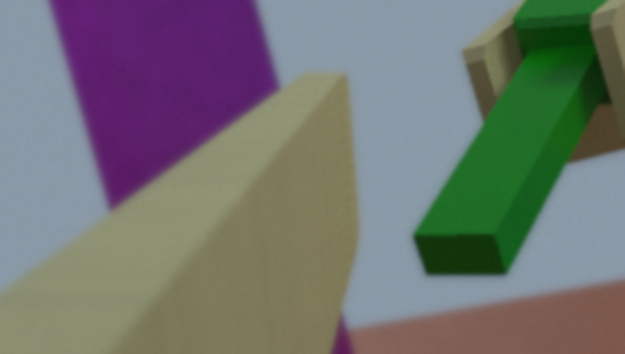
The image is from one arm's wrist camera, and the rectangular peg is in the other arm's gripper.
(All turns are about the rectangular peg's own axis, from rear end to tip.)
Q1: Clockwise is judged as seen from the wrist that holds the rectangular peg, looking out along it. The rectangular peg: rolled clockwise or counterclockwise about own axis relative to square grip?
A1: Counterclockwise
